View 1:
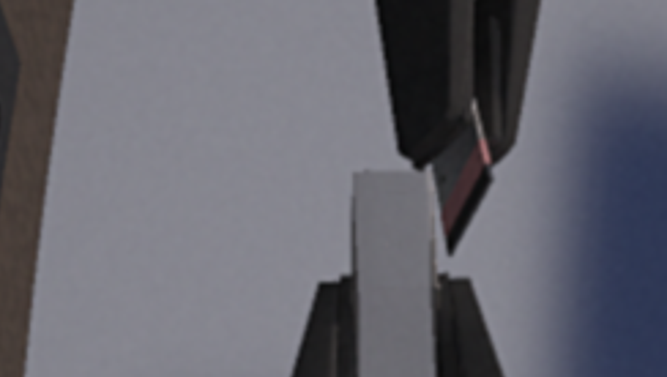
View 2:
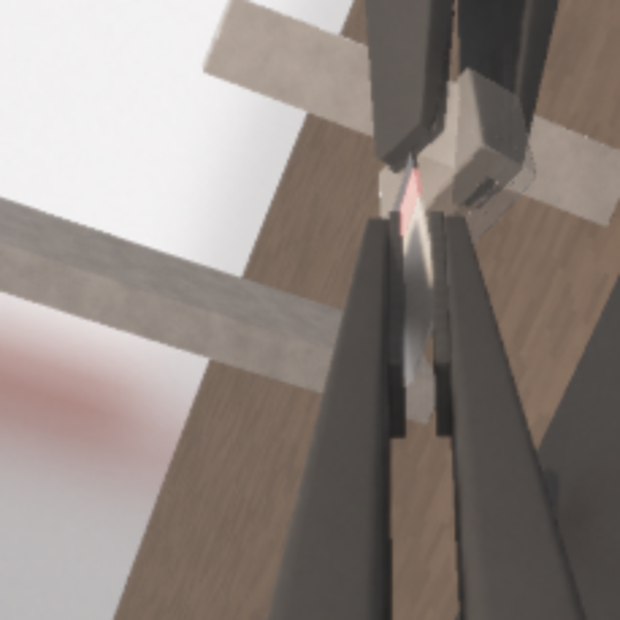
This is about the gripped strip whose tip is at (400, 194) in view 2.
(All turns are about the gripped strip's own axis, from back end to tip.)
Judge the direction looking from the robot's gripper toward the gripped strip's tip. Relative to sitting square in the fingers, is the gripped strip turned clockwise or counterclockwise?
clockwise
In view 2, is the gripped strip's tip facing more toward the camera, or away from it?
away
